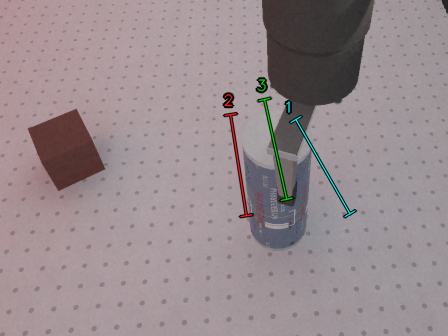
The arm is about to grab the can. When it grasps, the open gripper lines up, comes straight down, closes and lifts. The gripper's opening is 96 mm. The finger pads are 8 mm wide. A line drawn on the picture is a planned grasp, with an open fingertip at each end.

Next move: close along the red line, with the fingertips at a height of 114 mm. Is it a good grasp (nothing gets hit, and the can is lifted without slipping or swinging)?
No.
